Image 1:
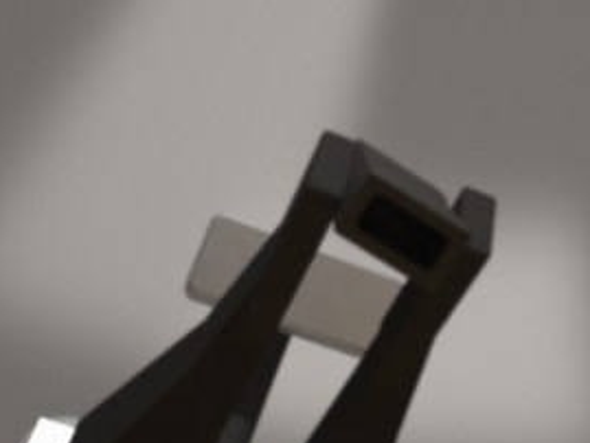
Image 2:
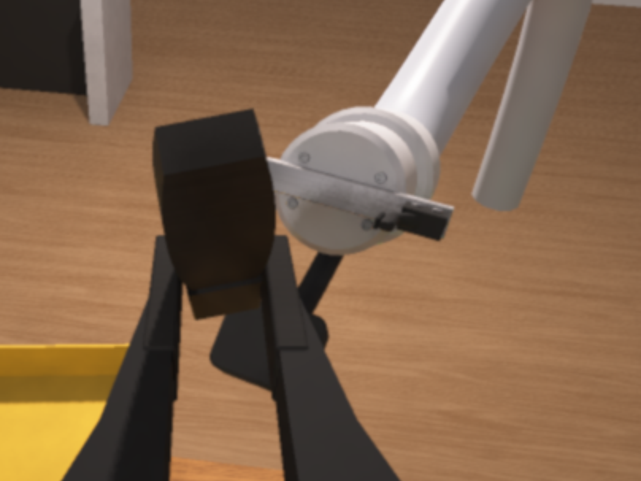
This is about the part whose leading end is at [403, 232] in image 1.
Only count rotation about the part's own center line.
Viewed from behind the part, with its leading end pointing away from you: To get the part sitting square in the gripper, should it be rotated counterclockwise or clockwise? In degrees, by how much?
11° clockwise

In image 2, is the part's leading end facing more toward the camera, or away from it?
away

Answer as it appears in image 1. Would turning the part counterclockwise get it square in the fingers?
yes

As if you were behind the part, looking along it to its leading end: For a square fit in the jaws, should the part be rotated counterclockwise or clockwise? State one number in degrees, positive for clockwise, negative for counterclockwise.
11
